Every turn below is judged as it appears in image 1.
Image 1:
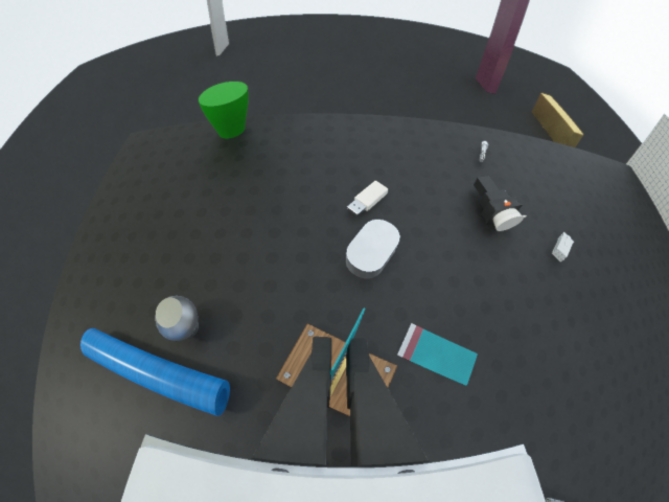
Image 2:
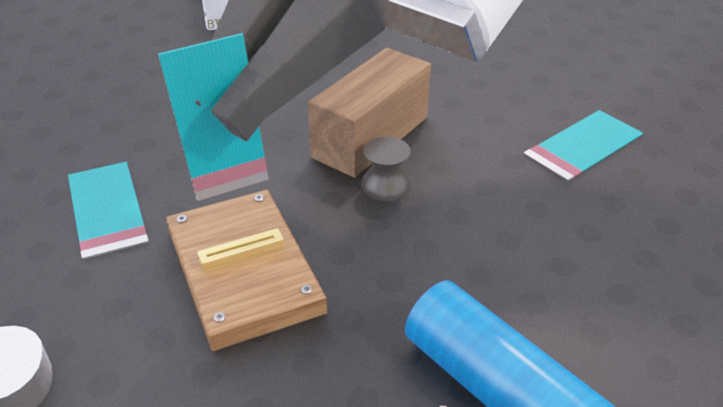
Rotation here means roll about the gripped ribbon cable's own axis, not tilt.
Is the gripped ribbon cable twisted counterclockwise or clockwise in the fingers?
clockwise
